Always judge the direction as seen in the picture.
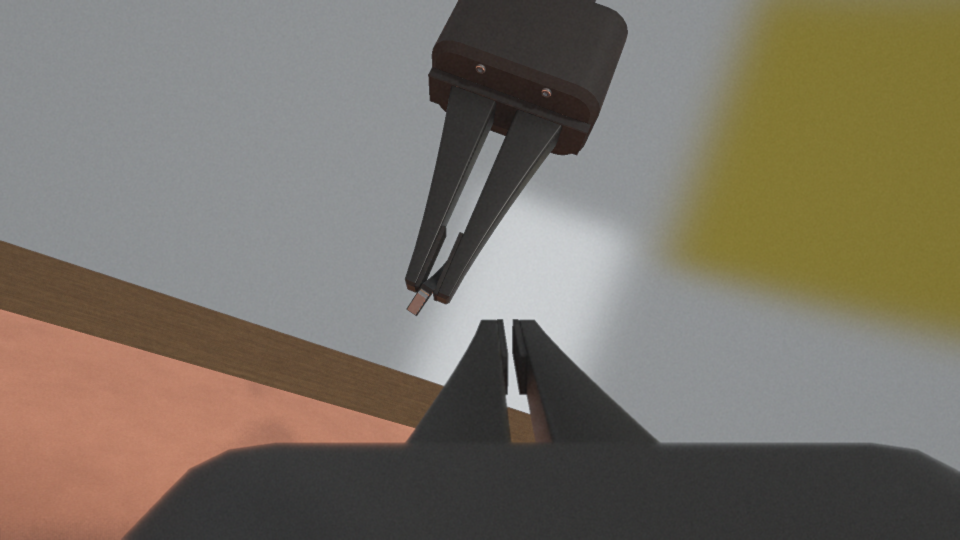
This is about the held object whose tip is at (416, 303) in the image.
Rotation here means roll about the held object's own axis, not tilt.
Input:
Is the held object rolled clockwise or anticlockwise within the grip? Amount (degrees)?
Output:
13.5 degrees clockwise
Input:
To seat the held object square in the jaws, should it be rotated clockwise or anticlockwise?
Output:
anticlockwise
